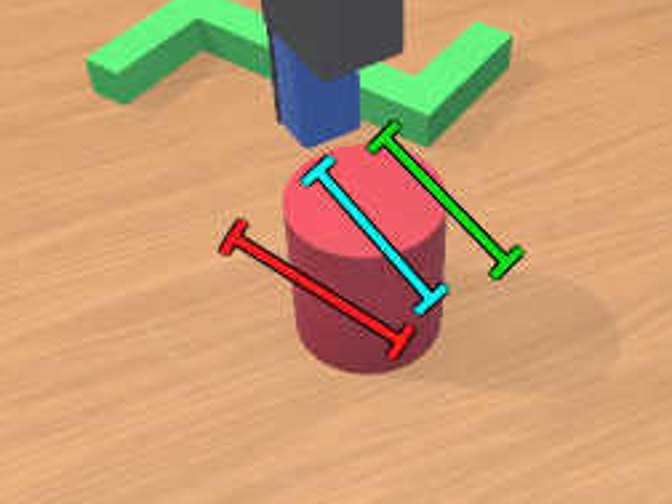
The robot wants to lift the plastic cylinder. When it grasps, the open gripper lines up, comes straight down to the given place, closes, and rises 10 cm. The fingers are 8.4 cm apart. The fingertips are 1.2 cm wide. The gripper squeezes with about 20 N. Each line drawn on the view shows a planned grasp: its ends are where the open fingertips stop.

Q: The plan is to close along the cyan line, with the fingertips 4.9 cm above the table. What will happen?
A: It's held firmly, and lifts cleanly.
